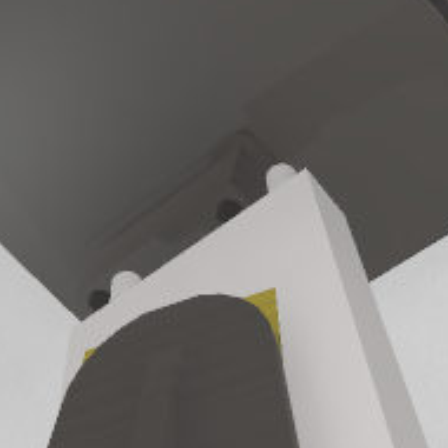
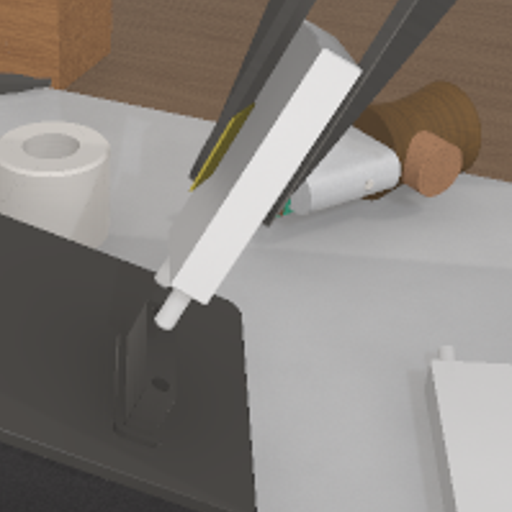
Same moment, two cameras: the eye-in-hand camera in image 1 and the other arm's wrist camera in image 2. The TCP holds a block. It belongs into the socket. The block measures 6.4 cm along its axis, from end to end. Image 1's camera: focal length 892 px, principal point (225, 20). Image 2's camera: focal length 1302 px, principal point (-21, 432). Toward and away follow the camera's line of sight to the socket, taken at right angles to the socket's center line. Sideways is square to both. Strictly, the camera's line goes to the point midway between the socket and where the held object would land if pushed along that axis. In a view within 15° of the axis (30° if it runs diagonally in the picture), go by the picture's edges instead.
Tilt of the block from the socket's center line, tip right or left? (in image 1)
Left
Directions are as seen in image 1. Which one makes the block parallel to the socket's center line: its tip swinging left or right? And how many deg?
Right, 12 degrees
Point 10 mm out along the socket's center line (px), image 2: (181, 312)
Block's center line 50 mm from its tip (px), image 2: (289, 105)
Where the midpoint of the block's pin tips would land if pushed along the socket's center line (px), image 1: (207, 214)
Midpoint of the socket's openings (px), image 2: (161, 347)
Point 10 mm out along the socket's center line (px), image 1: (146, 302)
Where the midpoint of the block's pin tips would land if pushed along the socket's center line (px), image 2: (154, 316)
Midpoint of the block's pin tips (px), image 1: (202, 229)
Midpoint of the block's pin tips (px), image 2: (161, 303)
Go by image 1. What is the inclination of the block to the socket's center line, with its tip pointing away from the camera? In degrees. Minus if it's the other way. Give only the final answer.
7
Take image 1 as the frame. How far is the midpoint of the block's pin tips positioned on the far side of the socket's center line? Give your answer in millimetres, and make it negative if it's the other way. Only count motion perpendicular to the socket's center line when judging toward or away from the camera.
-10.2
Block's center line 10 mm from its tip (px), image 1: (205, 271)
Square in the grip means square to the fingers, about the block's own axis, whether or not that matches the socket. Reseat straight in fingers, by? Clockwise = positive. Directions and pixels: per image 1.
+15°
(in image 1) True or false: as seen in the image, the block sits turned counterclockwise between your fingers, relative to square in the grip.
True
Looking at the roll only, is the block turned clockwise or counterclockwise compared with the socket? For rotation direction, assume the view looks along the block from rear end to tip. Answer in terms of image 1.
Clockwise
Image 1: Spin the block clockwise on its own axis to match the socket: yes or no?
No
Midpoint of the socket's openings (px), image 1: (163, 258)
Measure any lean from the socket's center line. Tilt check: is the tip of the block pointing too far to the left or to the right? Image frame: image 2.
left
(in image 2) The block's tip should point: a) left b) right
b
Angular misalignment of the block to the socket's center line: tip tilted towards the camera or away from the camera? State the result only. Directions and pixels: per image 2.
Towards
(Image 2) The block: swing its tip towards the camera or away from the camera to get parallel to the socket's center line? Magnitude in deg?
Away, 13 degrees
